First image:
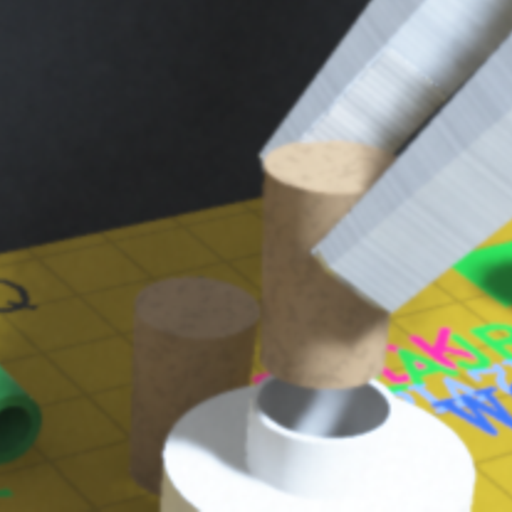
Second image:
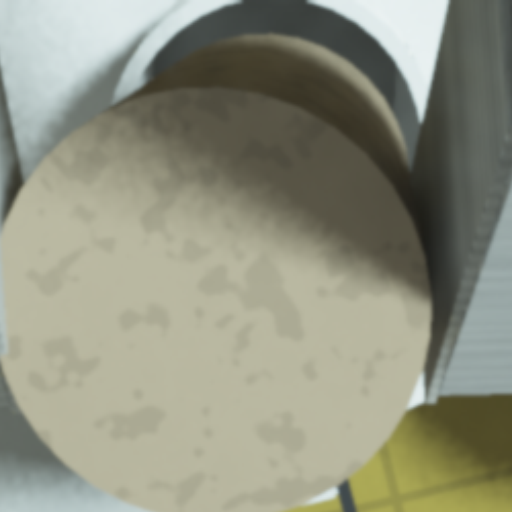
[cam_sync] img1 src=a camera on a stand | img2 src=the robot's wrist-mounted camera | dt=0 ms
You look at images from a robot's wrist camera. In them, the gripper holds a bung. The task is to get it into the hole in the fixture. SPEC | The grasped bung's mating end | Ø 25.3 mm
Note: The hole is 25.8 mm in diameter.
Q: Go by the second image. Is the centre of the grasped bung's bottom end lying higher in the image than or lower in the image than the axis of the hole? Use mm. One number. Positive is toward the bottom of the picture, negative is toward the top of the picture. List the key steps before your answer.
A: Tip at (261,188), hole at (271,155)
Gap along the axis ≈ 9.0 mm
Pushed straight in, it lands at (262,167)
Its miss has a component of 12.0 px toward the bottom of the picture
Scale that way ≈ 11.89 px/mm
Offset = 12.0 / 11.89 = 1.0 mm
=> +1.0

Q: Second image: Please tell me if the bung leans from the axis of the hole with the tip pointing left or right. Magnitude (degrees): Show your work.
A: Tip at (261,188)
30 mm back along its center line: (224,276)
If it were straight, that would be at (257,276)
The difference has a component of 32.4 px left
At about 15.23 px/mm, that's 32.4 / 15.23 = 2.1 mm
Its back end leans asin(2.1 / 30) = 4° that way, so its tip points right
=> 4° right

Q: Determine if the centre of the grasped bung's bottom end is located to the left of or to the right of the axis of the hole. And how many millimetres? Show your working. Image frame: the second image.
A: Tip at (261,188), hole at (271,155)
Gap along the axis ≈ 9.0 mm
Pushed straight in, it lands at (262,167)
Its miss has a component of 8.0 px left
Scale that way ≈ 11.71 px/mm
Offset = 8.0 / 11.71 = 0.7 mm
=> 0.7 mm left
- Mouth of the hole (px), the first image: (324,403)
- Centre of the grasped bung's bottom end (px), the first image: (322,361)
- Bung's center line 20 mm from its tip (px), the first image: (328,264)
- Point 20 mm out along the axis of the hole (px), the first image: (333,311)
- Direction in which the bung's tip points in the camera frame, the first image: [-0.06, 0.97, 0.24]
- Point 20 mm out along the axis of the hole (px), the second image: (269,202)
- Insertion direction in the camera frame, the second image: [0.05, -0.41, 0.91]
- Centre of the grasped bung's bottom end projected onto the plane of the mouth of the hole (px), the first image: (318,402)

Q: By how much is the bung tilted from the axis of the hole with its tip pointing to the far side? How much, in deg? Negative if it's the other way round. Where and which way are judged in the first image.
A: -4
